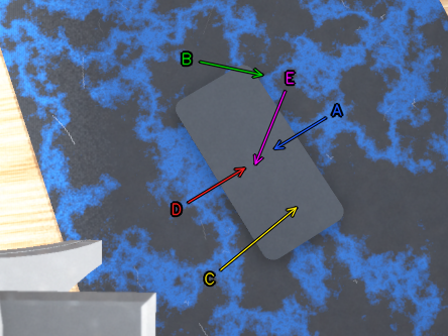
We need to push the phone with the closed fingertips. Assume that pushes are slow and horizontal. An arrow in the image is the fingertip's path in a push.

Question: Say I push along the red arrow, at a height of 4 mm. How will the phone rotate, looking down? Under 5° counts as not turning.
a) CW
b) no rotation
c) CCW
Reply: b

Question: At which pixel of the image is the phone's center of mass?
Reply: (257, 159)

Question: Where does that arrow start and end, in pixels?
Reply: From (188, 202) to (244, 168)
